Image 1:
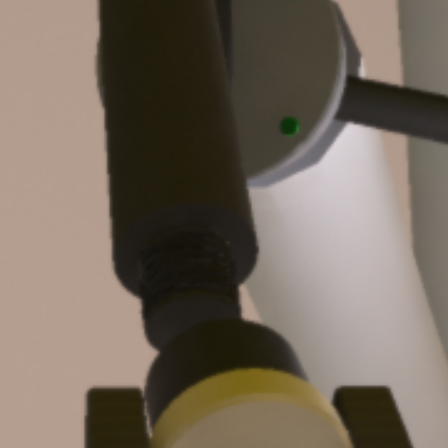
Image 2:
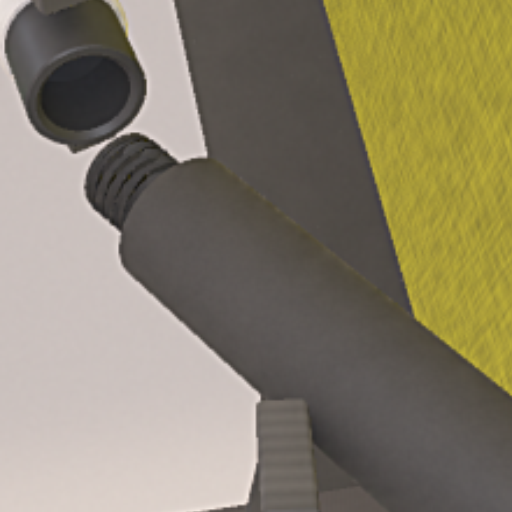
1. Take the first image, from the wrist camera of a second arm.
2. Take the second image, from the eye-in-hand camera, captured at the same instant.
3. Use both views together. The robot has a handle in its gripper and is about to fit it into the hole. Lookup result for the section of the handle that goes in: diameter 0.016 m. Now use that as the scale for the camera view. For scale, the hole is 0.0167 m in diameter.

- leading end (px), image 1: x=193, y=329
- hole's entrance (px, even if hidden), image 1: x=222, y=387
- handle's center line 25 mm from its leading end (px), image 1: x=180, y=220
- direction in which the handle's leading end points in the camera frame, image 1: [-0.01, 0.76, -0.65]
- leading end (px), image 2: x=119, y=170
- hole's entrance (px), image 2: x=87, y=98
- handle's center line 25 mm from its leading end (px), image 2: x=211, y=250
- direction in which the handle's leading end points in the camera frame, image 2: [-0.66, -0.60, 0.45]
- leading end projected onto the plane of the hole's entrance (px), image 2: x=91, y=105
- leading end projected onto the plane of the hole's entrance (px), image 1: x=210, y=385
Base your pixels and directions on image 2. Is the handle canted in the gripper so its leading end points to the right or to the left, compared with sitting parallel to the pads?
left
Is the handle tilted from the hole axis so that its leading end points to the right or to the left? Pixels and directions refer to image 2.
left
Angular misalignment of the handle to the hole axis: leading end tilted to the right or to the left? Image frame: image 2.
left
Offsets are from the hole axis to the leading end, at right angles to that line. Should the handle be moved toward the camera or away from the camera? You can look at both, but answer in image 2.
toward the camera
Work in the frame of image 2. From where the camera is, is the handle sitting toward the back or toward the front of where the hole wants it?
back
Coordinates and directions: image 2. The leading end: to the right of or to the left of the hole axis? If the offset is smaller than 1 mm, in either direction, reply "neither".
neither
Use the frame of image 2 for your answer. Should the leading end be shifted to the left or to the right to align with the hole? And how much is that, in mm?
left, 0.2 mm
